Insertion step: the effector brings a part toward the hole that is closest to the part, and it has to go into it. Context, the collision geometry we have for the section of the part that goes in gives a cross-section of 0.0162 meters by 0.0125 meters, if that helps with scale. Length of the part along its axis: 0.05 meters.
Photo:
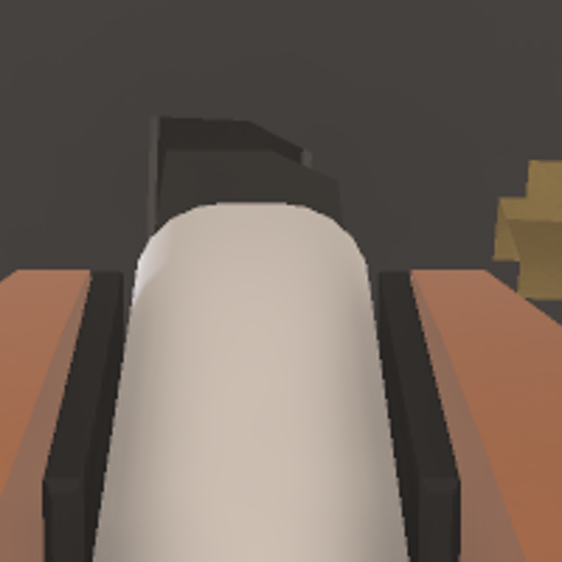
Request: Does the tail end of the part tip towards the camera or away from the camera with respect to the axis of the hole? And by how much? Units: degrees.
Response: 0 degrees
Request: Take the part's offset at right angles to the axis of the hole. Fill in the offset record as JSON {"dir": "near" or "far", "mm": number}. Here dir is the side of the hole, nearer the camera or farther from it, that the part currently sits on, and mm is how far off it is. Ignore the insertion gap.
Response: {"dir": "near", "mm": 3}
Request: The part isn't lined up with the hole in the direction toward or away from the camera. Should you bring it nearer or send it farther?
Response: Farther
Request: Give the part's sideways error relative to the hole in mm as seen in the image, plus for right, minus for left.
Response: +2 mm
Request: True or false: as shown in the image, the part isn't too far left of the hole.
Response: True
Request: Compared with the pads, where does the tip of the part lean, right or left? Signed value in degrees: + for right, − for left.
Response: 0
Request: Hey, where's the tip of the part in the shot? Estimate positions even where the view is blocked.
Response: [252, 250]
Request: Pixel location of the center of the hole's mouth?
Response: [227, 216]
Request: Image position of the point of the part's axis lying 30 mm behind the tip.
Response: [251, 493]
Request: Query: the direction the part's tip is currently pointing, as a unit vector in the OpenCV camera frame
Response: [0.02, -0.24, 0.97]
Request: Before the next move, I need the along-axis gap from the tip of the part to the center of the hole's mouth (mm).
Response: 12 mm
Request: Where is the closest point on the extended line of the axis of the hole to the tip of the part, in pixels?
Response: [225, 284]
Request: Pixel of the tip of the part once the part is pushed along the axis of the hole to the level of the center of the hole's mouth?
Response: [252, 185]
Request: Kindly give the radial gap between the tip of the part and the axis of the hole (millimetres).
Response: 3 mm
